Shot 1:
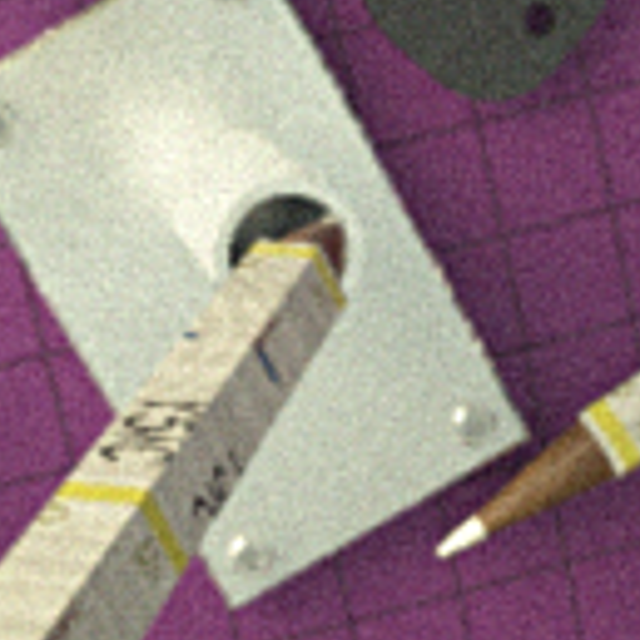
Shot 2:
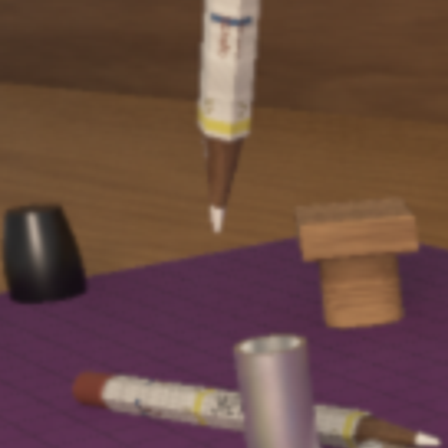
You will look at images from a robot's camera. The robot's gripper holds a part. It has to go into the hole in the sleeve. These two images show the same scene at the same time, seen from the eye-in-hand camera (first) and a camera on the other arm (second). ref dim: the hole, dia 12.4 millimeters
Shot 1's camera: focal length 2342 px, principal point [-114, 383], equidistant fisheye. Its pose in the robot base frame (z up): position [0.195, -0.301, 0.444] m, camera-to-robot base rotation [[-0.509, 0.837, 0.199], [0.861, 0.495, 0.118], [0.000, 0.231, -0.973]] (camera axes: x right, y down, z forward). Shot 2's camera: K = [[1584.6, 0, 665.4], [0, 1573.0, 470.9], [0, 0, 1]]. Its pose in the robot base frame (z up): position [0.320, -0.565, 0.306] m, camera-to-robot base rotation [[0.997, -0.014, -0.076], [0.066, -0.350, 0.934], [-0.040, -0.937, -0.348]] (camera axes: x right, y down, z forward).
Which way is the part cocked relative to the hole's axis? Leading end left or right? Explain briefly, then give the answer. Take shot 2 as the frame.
Leading end at [216, 230]
30 mm back along its center line: [225, 96]
If it were straight, that would be at [195, 82]
The difference has a component of 28.0 px right
At about 5.25 px/mm, that's 28.0 / 5.25 = 5.3 mm
Its rear end leans asin(5.3 / 30) = 10° that way, so its leading end points left
So: left
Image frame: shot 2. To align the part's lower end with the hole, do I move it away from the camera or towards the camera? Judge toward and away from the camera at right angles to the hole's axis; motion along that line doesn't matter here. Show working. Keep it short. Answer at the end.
Shot 2: leading end at [216, 230], hole at [270, 344]
Shot 1: leading end at [340, 219], hole at [289, 253]
Let g be the gap along the axis, d the offset away from shot 2's camera, and s the offset to the right in shot 2
s ≈ -7.6 mm
In shot 2 it looks 24.6 mm out along the axis: 0.97 g + 0.25 d = 24.6
In shot 1 it looks 0.9 mm out along the axis: 0.24 g + 0.8 d + 0.55 s = 0.9
Solving: g = 25.7 mm, d = -1.4 mm
So: away
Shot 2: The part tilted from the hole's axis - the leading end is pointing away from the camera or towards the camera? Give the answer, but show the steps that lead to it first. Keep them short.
If it were straight, the part would be seen about 79° from end-on
It's seen about 60° from end-on
Its rear end leans 79 - 60 = 19° towards the camera, so its leading end points away from the camera
So: away
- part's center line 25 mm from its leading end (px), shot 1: [283, 301]
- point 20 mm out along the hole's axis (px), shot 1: [325, 292]
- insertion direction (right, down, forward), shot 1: [0.00, -0.23, 0.97]
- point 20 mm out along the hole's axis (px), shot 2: [258, 253]
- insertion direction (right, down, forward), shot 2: [0.04, 0.94, 0.35]
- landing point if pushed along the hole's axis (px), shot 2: [233, 350]
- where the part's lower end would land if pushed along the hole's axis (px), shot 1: [290, 176]
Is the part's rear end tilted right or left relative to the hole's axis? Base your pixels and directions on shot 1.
left
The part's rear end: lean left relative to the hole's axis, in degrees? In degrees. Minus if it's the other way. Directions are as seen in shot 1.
21
